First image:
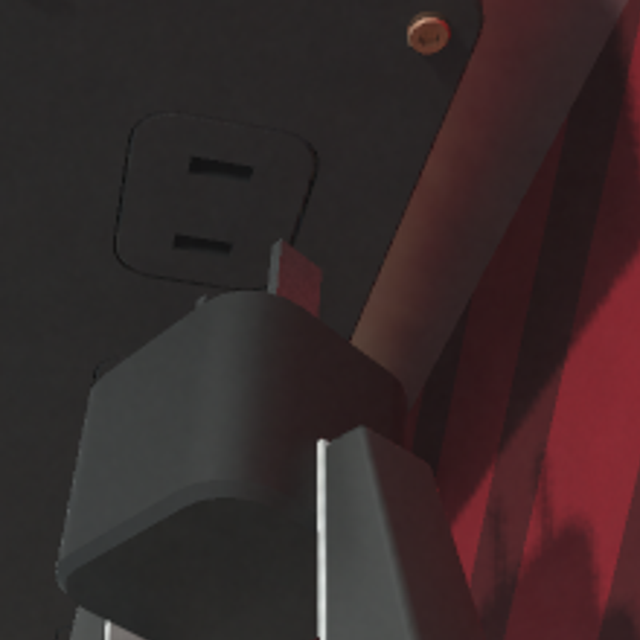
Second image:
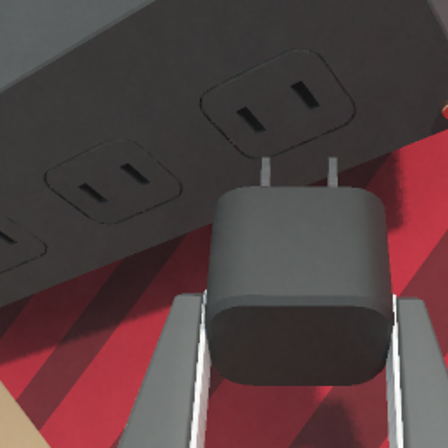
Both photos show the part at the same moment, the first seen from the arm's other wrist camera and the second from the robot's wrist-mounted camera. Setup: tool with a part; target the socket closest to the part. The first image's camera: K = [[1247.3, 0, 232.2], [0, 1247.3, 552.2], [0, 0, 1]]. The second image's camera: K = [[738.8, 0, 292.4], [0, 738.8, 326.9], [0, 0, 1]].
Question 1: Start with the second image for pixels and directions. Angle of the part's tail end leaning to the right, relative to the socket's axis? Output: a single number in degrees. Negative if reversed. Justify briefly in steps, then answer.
Tip at (299, 168)
30 mm back along its center line: (299, 292)
If it were straight, that would be at (297, 299)
The difference has a component of 1.4 px to the right
At about 5.79 px/mm, that's 1.4 / 5.79 = 0.2 mm
Its tail end leans asin(0.2 / 30) = 0° that way
=> 0
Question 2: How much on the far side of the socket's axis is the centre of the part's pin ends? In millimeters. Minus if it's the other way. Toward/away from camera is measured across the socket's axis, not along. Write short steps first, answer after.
The second image: tip at (299, 168), socket at (277, 108)
The first image: tip at (258, 283), socket at (211, 209)
Let g be the gap along the axis, d the offset away from the second image's camera, and s the offset to the right in the second image
s ≈ 4.4 mm
In the second image it looks 10.9 mm out along the axis: 0.69 g + 0.73 d - 0.02 s = 10.9
In the first image it looks 5.9 mm across the axis (right is positive): 0.77 d + 0.64 s = 5.9
Solving: g = 11.7 mm, d = 4.0 mm
=> +4.0
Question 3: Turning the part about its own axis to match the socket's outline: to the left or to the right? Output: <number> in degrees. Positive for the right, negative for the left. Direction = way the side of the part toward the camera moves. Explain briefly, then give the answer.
Across its tip, its midline runs from (262, 168) to (335, 168)
Matched to the socket, that would run from (268, 182) to (331, 154)
So it's rolled about 32° to the right
=> -32
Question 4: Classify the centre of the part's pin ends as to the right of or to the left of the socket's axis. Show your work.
Tip at (299, 168), socket at (277, 108)
Gap along the axis ≈ 11.7 mm
Pushed straight in, it lands at (299, 124)
Its miss has a component of 22.1 px to the right
Scale that way ≈ 5.01 px/mm
Offset = 22.1 / 5.01 = 4.4 mm
=> Right
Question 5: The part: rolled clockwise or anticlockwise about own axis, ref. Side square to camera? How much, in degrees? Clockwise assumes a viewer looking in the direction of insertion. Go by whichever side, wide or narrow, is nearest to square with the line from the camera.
Clockwise, 1°
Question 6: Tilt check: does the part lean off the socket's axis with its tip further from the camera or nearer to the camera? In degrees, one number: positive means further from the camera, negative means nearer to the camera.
+4
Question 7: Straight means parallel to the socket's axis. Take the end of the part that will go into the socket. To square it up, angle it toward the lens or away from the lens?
Toward the lens
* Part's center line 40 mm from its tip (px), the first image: (227, 579)
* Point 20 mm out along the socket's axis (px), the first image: (202, 340)
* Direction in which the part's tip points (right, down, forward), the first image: [0.09, -0.84, 0.54]
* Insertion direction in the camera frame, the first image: [0.05, -0.87, 0.50]
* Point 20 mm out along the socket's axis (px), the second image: (275, 186)
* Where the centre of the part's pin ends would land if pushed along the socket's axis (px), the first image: (261, 208)
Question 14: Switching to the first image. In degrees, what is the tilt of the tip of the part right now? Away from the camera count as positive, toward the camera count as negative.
+3°
